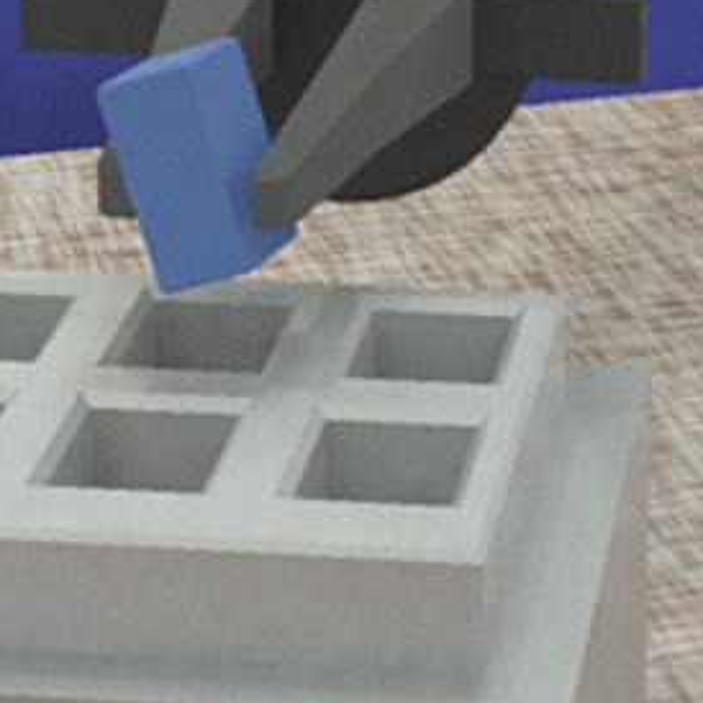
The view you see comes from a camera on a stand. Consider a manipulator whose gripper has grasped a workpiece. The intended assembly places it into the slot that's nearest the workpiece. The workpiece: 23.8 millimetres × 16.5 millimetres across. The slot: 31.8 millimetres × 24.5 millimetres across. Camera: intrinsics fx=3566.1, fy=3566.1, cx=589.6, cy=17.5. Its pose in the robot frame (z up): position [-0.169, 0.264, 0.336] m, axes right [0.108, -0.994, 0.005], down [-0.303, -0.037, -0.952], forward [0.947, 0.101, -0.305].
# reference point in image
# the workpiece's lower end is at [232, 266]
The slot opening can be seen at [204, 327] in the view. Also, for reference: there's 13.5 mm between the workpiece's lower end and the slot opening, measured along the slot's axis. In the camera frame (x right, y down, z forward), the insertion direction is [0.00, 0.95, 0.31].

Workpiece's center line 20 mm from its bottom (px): [195, 151]
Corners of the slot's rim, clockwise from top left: [154, 289], [294, 295], [257, 369], [110, 361]
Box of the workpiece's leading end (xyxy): [167, 238, 295, 294]
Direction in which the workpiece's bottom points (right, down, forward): [0.29, 0.95, 0.11]
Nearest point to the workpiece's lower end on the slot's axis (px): [202, 252]
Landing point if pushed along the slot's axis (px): [234, 341]
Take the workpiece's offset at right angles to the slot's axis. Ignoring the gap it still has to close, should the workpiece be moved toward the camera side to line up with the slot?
No
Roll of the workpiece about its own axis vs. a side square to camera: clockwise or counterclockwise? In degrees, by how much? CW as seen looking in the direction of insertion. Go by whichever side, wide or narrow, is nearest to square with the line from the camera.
23.4° clockwise
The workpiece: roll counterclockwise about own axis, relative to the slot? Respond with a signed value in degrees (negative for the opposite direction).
-6.9
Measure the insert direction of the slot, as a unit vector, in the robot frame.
[0.00, 0.00, -1.00]
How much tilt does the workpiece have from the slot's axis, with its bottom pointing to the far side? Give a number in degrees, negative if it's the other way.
-12.8
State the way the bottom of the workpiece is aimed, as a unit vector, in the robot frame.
[-0.15, -0.31, -0.94]
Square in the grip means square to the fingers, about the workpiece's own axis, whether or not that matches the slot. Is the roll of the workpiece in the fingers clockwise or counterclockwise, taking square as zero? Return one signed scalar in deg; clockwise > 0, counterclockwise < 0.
5.0
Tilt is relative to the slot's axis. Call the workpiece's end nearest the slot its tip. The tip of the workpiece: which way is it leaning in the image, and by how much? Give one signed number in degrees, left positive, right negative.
-15.9°
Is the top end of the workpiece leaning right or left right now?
Left
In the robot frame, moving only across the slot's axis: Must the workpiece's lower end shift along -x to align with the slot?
No
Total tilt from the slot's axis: 20.3°
